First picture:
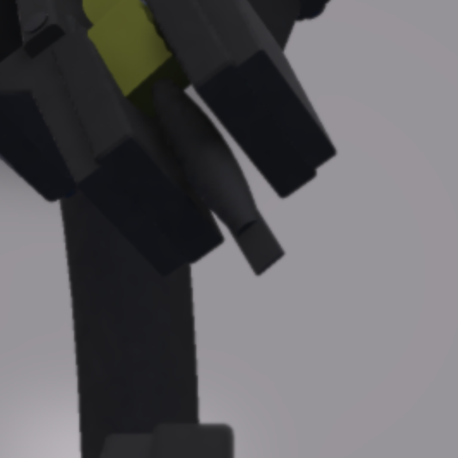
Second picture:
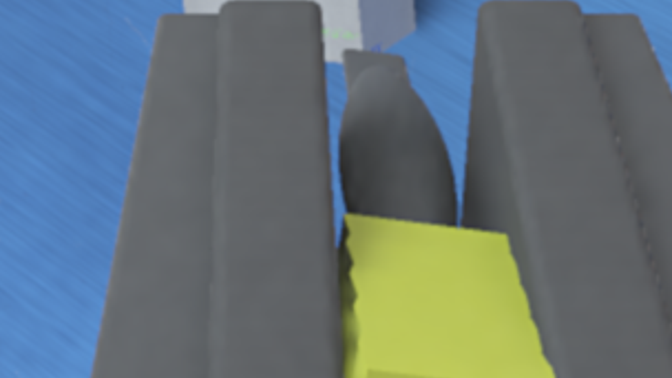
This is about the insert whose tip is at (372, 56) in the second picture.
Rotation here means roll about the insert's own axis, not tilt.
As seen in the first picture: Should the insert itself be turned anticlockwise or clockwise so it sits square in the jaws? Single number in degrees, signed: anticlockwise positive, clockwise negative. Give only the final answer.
-8
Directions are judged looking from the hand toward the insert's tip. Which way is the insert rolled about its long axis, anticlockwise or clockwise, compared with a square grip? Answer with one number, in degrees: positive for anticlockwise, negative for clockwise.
-8
